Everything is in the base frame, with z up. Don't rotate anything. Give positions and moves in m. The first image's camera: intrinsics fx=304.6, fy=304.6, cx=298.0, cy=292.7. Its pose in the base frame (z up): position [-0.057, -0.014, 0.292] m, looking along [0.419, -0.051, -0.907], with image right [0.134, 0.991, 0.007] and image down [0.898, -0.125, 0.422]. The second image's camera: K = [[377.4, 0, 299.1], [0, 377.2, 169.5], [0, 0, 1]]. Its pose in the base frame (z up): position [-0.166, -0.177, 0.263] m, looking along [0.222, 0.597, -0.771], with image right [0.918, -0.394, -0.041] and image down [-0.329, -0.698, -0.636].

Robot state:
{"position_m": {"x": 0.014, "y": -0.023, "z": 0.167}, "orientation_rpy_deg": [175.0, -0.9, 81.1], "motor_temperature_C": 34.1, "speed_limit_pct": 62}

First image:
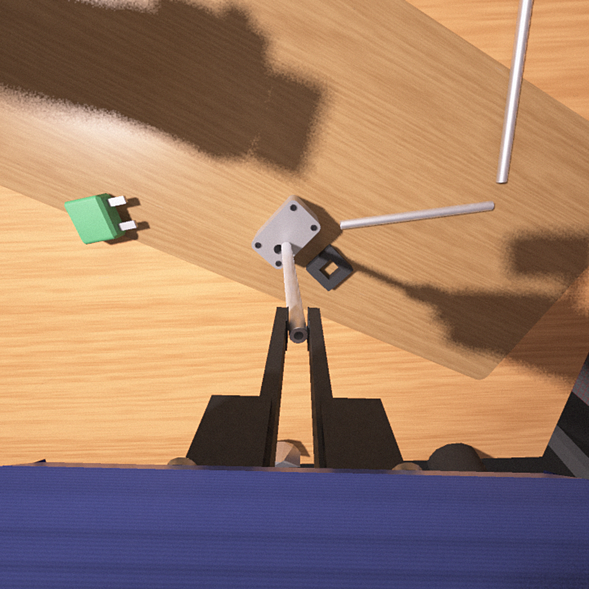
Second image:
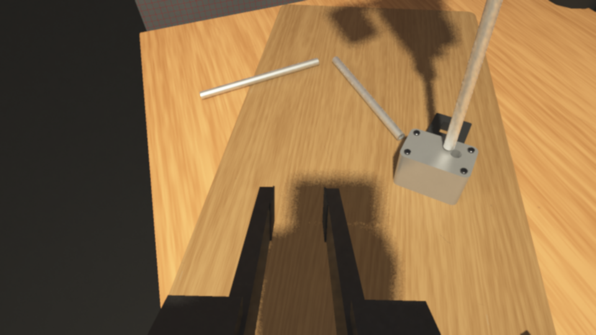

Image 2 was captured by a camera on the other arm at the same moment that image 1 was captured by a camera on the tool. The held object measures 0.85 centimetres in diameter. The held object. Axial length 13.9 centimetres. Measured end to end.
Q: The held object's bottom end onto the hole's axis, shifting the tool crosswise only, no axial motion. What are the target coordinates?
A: {"x": 0.016, "y": -0.030, "z": 0.167}

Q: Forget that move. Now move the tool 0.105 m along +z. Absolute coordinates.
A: {"x": 0.014, "y": -0.023, "z": 0.272}
